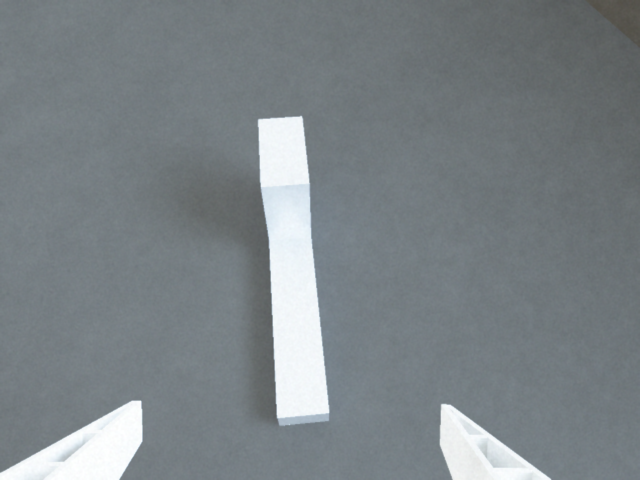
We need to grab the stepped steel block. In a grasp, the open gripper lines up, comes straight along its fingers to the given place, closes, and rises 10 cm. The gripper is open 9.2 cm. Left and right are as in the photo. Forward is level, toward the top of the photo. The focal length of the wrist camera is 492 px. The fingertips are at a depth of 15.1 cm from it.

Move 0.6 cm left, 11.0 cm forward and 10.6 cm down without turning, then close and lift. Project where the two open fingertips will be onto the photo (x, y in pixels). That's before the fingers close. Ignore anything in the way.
(220, 278) and (370, 280)

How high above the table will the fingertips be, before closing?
1.0 cm

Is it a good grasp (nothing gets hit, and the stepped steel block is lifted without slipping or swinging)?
No.
